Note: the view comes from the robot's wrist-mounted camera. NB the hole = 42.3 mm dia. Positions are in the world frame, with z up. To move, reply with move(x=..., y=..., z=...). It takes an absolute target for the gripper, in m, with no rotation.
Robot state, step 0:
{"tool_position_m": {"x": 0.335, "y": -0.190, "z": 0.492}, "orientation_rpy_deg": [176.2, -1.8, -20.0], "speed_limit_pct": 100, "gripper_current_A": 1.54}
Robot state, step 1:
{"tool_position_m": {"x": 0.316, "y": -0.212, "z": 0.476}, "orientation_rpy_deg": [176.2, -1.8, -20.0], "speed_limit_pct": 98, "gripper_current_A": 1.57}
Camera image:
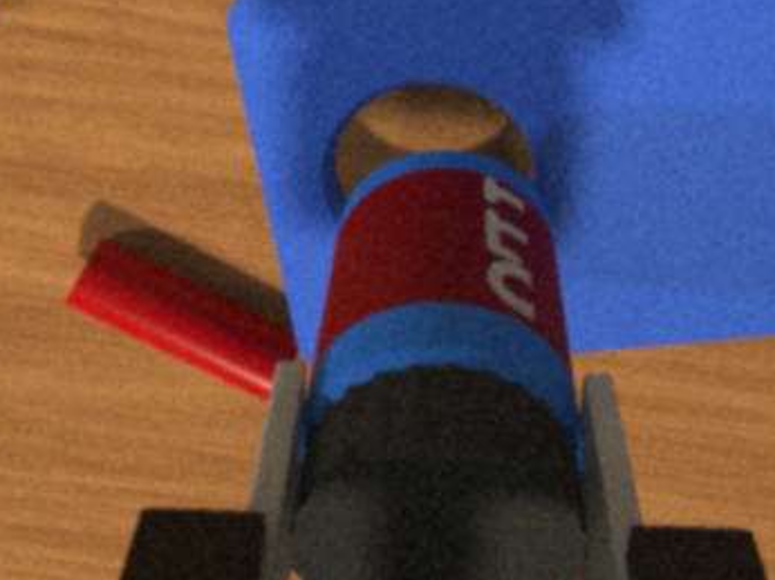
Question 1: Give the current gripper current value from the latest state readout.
1.57 A
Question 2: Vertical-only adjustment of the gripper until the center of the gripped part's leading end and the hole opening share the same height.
move(x=0.316, y=-0.212, z=0.461)
